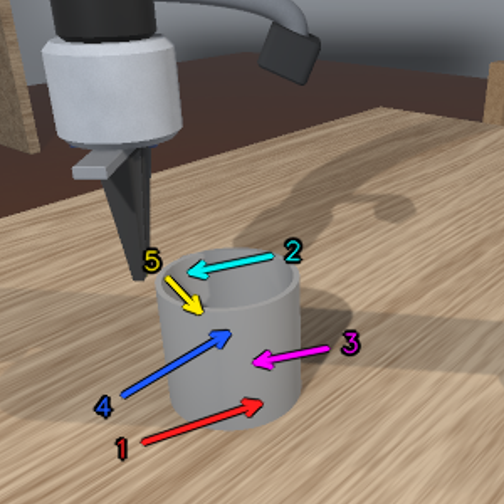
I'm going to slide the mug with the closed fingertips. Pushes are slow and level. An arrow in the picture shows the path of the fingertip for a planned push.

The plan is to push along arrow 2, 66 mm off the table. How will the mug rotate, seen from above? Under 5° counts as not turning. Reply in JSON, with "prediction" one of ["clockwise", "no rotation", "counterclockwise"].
{"prediction": "counterclockwise"}

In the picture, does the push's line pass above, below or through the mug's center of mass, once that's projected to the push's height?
Above it

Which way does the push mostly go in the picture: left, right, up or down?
left

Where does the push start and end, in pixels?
From (270, 256) to (191, 272)
